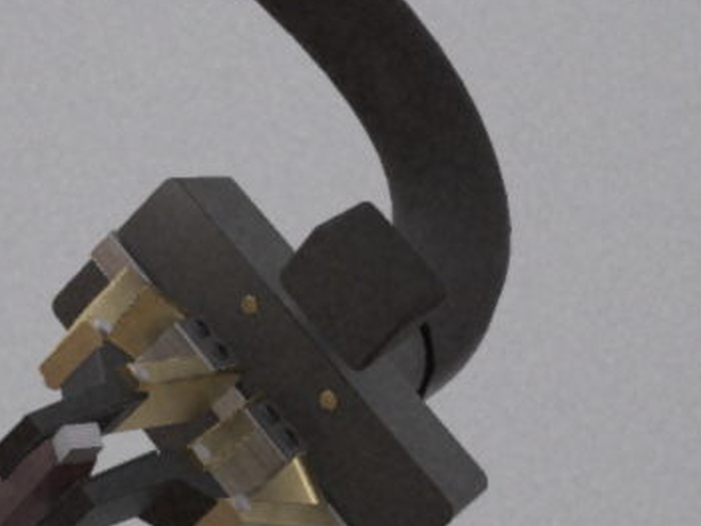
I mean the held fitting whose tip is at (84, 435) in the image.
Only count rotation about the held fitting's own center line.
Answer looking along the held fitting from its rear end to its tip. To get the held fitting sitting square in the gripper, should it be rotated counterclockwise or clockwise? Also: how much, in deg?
clockwise, 22°
